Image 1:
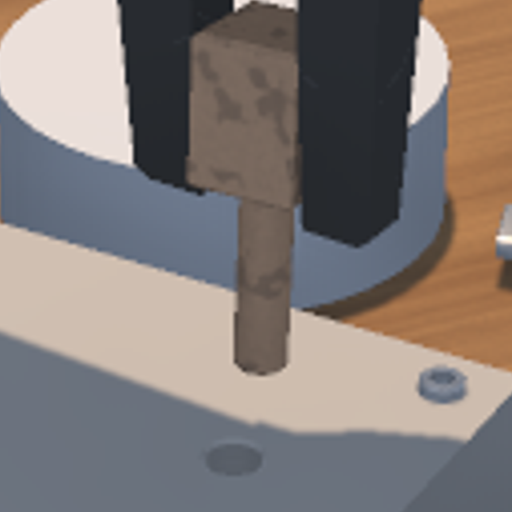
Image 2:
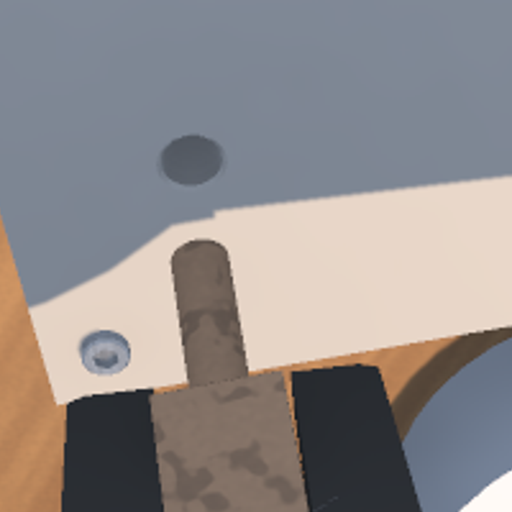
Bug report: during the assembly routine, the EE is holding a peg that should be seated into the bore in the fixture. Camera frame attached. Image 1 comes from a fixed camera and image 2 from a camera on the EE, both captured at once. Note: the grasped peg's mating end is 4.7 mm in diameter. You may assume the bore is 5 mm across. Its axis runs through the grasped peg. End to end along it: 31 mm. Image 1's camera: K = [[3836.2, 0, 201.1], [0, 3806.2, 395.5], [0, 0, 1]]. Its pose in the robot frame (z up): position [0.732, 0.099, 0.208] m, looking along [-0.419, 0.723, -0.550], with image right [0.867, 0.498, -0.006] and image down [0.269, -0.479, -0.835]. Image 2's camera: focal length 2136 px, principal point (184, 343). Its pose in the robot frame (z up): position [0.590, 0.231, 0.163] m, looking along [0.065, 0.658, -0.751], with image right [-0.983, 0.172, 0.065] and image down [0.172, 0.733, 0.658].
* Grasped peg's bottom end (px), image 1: (260, 365)
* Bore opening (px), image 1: (233, 456)
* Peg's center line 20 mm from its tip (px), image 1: (269, 150)
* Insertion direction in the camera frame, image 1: [0.01, 0.84, 0.55]
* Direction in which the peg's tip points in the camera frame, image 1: [-0.03, 0.89, 0.46]
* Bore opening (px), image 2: (191, 163)
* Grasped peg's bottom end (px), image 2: (199, 257)
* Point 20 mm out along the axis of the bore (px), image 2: (210, 324)
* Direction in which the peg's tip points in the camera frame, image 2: [-0.11, -0.73, 0.67]
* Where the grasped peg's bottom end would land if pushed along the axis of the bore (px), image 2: (192, 199)
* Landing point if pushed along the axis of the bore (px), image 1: (260, 438)
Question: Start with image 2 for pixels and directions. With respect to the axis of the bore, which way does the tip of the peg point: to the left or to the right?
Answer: Left
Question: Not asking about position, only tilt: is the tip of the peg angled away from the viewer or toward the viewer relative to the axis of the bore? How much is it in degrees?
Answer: 6° toward
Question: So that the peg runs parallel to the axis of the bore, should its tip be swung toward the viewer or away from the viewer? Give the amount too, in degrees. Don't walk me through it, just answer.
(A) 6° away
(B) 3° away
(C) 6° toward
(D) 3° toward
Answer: A
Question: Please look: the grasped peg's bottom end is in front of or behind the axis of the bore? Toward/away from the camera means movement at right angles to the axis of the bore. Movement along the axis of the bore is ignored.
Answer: Behind
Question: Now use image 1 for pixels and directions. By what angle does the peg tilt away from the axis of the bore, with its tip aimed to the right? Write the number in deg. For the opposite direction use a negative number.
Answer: -2
